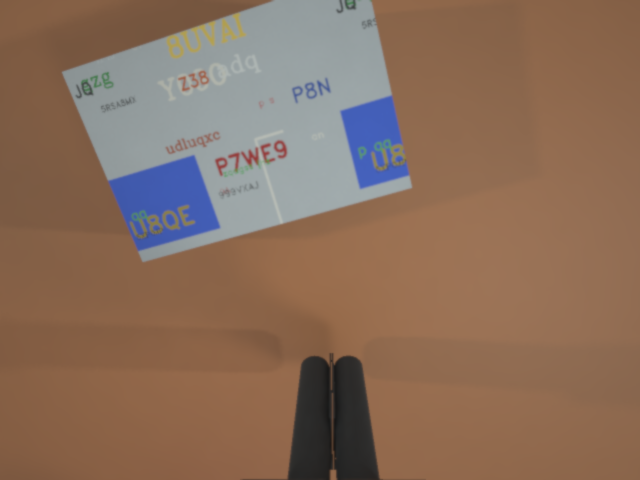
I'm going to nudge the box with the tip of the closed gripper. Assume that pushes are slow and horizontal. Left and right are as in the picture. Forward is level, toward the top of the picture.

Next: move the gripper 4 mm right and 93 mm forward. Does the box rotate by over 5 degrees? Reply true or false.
true
